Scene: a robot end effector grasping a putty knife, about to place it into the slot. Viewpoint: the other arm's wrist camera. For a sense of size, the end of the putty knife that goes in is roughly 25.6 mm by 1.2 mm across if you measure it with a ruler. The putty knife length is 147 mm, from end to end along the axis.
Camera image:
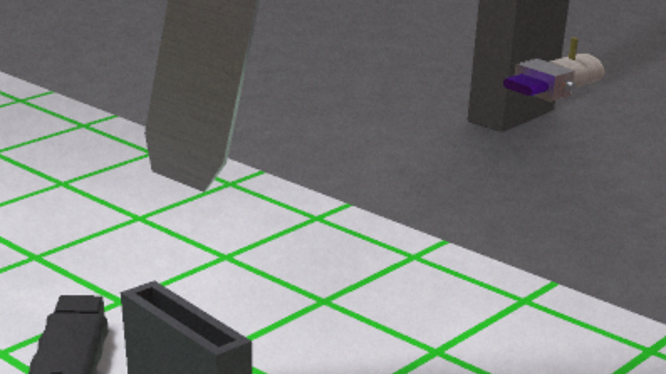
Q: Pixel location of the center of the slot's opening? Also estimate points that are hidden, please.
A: [183, 315]

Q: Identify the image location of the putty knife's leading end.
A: [178, 181]

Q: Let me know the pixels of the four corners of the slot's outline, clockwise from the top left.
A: [134, 292], [151, 286], [236, 340], [218, 347]

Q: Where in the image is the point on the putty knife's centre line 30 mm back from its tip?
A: [203, 50]

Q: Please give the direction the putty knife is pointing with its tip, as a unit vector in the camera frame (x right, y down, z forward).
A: [-0.23, 0.89, 0.39]

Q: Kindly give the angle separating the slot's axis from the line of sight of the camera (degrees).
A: 62°

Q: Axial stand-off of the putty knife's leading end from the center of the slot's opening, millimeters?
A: 4.5 mm

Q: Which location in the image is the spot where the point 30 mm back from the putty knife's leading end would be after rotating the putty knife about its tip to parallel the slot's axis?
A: [170, 52]

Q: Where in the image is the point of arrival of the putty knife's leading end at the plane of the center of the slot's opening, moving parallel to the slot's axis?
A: [179, 199]

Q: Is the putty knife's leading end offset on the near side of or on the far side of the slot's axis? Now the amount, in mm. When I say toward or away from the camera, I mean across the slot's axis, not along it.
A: Far side, 58.1 mm

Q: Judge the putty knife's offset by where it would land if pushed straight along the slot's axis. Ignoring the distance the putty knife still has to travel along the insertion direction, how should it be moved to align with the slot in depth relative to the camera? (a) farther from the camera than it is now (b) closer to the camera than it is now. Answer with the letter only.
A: b

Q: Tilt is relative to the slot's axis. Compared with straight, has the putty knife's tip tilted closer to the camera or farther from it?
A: Closer to the camera.

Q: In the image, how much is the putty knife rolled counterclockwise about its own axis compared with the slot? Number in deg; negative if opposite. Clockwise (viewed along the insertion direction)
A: 10
